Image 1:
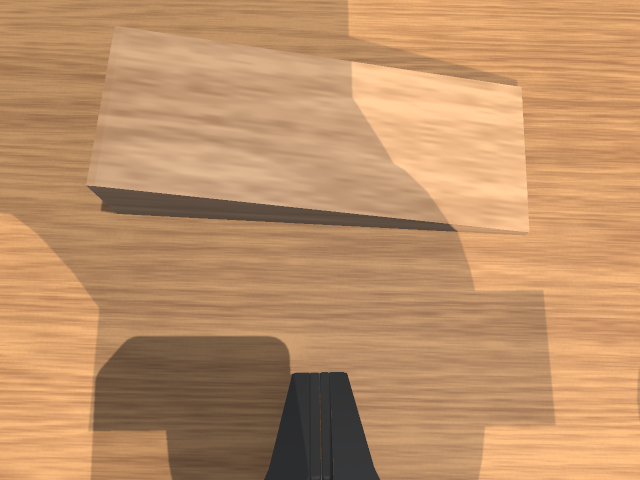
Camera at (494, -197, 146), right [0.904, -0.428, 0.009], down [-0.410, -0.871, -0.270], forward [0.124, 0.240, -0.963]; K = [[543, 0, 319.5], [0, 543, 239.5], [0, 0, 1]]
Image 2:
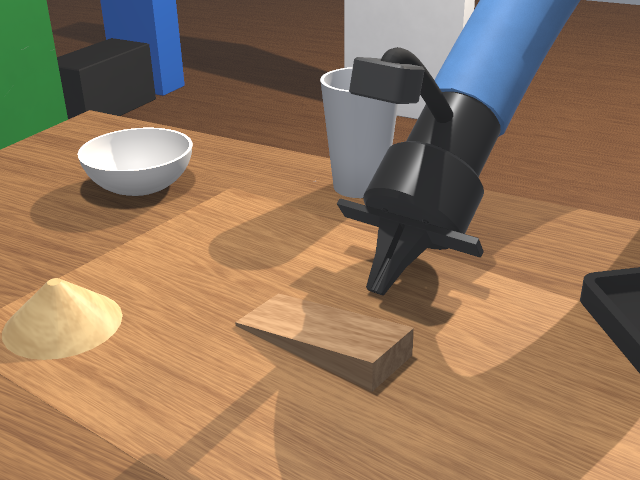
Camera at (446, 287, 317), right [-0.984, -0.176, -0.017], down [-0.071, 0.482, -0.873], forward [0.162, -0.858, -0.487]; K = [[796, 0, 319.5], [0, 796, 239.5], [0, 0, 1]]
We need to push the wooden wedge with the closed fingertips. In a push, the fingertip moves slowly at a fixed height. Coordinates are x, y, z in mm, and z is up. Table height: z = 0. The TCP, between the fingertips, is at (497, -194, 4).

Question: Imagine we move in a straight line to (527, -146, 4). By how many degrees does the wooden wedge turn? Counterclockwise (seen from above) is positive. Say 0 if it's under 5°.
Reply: 15

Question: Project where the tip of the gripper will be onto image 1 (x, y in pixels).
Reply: (341, 169)
